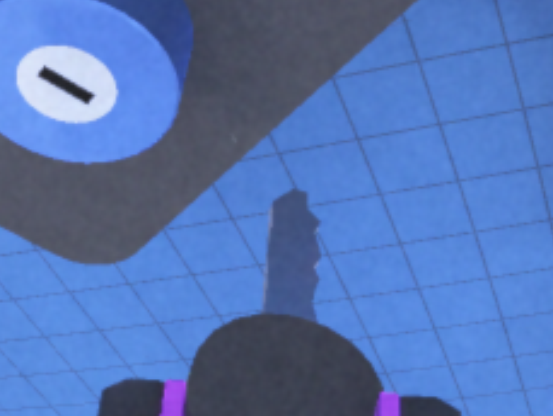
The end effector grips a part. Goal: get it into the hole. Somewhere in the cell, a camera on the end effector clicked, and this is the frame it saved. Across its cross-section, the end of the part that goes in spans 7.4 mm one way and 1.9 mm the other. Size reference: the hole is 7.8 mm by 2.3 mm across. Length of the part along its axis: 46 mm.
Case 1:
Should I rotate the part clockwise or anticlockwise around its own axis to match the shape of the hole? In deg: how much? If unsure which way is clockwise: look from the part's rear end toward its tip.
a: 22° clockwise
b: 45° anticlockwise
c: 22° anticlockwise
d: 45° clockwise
a
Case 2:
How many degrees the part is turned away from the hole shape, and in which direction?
22° counterclockwise
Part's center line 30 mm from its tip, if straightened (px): (278, 382)
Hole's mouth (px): (66, 85)
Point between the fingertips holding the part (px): (281, 398)
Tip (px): (298, 195)
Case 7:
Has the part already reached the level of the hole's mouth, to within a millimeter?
Yes
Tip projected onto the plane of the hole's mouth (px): (298, 193)
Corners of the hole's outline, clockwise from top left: (44, 65), (96, 94), (87, 104), (36, 75)
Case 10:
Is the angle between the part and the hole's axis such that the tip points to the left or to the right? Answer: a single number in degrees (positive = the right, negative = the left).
-2
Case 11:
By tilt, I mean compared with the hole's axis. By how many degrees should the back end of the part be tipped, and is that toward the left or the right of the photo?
2°, toward the left.
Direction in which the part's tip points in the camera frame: [0.06, -0.69, 0.72]
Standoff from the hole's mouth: 0.2 mm
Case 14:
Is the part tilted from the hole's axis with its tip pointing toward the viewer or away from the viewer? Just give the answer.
Away
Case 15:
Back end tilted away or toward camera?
toward
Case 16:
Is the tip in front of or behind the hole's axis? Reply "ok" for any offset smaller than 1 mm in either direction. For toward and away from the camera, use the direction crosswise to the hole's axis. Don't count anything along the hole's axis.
Behind
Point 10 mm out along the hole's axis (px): (47, 140)
